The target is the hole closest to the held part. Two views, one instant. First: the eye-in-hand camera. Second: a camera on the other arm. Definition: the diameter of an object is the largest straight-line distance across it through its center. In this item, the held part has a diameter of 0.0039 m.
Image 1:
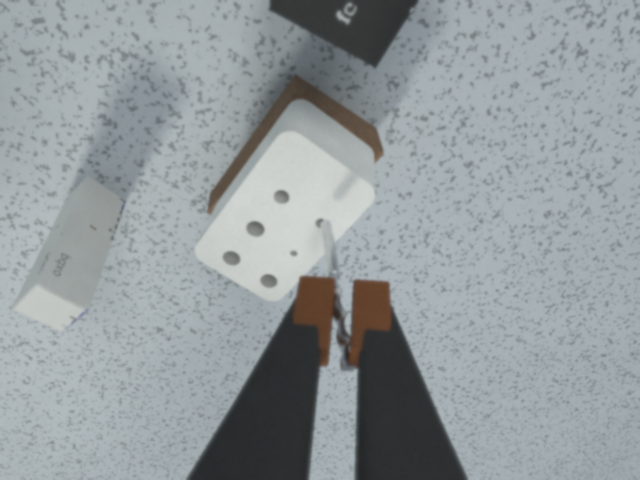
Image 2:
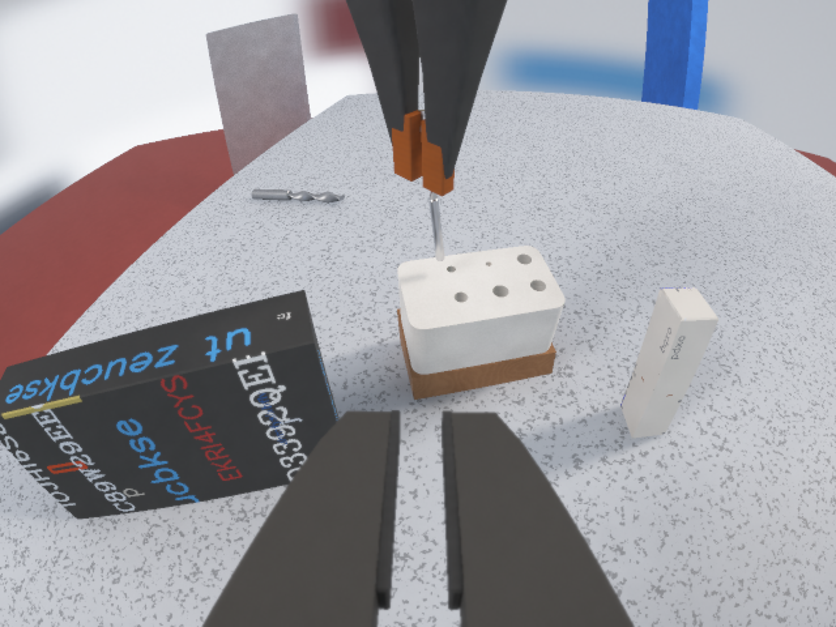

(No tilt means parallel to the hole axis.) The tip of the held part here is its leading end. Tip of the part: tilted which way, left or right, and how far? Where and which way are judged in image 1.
9° to the left
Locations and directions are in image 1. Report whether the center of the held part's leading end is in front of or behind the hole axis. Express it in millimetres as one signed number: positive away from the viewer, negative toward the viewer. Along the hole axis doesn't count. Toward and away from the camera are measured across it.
-4.8
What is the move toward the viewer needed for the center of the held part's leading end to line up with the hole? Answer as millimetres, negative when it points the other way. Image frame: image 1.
-4.8
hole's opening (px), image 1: (320, 223)
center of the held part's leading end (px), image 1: (326, 223)
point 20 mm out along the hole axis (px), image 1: (316, 255)
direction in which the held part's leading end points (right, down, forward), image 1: [-0.07, -0.57, 0.82]
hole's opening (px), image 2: (451, 269)
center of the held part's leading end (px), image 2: (440, 259)
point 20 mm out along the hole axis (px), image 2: (452, 233)
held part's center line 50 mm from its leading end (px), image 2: (427, 150)
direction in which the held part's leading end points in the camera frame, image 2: [0.12, 0.74, 0.67]
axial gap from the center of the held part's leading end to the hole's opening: 7.5 mm
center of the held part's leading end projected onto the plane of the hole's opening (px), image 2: (440, 272)
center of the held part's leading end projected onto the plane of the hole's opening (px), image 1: (327, 212)
